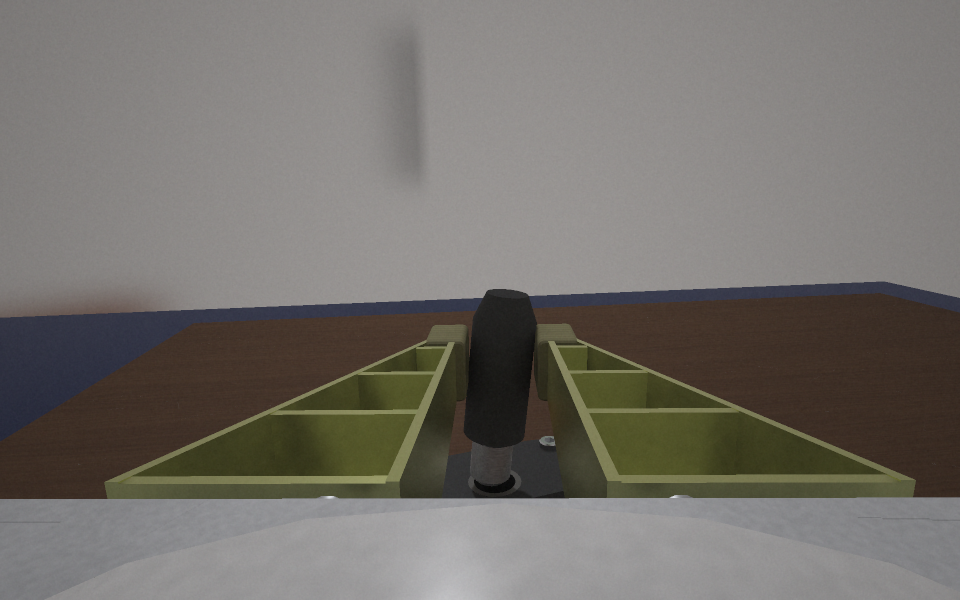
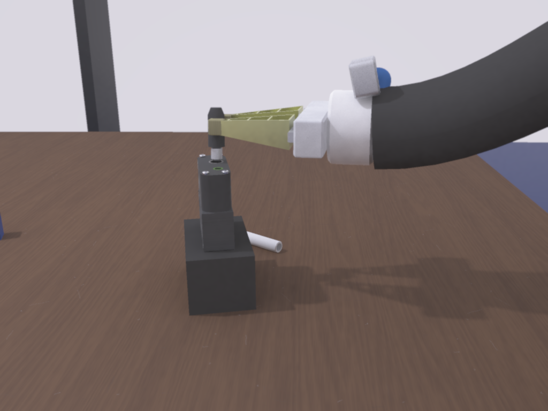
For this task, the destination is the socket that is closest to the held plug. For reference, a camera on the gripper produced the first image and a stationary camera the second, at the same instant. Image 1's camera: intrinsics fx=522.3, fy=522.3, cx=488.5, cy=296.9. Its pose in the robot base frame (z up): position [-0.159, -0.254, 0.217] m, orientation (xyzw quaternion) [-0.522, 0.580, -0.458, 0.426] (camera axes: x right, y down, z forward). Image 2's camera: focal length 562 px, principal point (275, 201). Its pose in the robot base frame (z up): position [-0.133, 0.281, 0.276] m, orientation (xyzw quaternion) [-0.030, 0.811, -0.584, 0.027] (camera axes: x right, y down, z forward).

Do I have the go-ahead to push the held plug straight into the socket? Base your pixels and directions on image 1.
No. Tilt the held plug's top 6 degrees left, pivoting on its bottom. Shift the held plug 1.4 mm right and 1.3 mm away from the camera. Then slide it straight in.
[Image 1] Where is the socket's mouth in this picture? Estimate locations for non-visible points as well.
(494, 481)
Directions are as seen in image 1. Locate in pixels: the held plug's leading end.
(489, 478)
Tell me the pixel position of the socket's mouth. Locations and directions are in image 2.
(216, 161)
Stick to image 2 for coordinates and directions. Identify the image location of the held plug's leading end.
(216, 160)
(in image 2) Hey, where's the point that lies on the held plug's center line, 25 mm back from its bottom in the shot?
(216, 135)
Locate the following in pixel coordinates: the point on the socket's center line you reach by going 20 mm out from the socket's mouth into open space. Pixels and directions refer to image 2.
(215, 142)
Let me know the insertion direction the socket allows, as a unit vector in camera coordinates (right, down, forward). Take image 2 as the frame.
[0.01, 0.95, 0.32]
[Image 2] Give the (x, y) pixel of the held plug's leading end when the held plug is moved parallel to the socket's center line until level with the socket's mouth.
(216, 162)
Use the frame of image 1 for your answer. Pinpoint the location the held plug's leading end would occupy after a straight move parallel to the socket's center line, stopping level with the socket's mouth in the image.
(489, 483)
